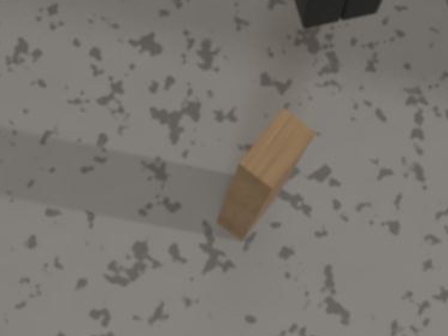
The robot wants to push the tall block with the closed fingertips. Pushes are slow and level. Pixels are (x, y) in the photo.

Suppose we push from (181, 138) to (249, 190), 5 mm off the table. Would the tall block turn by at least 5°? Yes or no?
Yes
